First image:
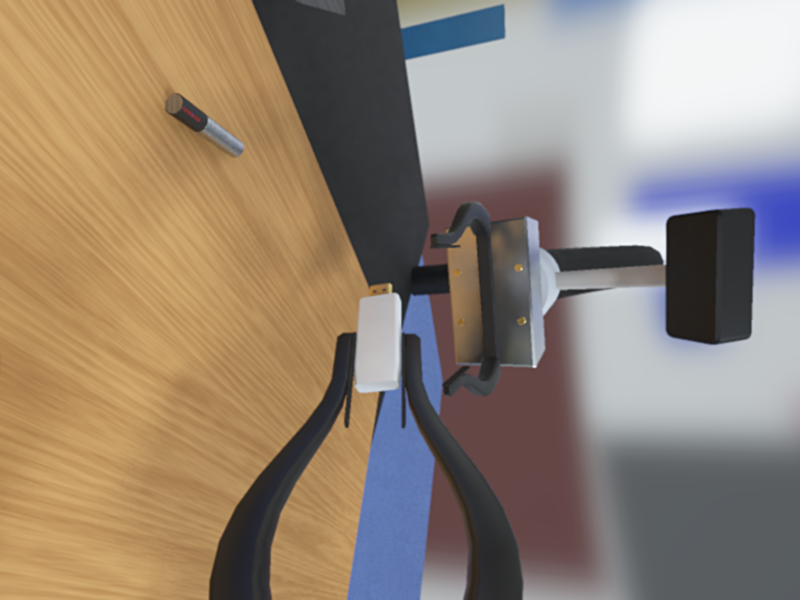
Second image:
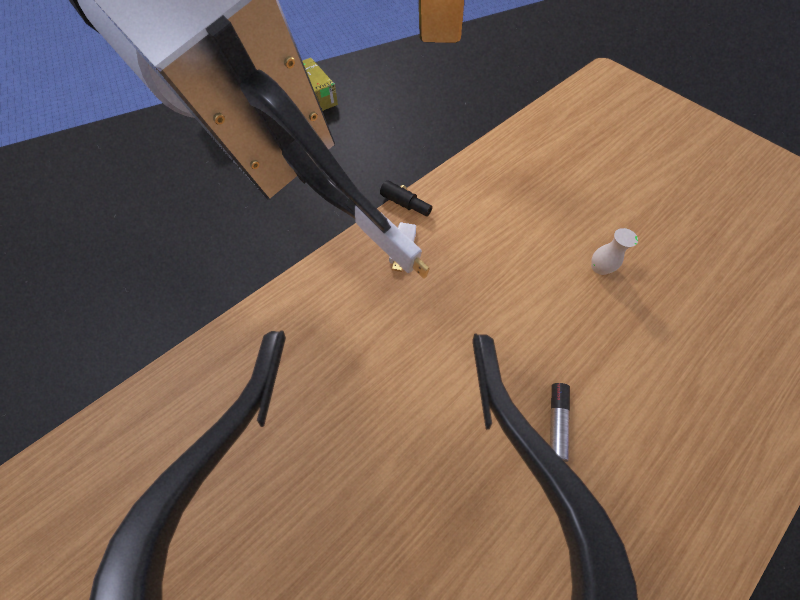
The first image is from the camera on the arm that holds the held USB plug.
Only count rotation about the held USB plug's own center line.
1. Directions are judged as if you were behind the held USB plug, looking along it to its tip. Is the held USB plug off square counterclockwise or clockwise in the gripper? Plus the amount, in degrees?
14 deg counterclockwise

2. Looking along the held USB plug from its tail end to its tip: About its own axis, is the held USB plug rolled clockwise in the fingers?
No

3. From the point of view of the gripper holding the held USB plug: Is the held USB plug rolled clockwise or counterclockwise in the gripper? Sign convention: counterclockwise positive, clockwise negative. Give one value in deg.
+14

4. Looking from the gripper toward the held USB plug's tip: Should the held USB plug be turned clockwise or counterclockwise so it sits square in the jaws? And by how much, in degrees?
14 deg clockwise
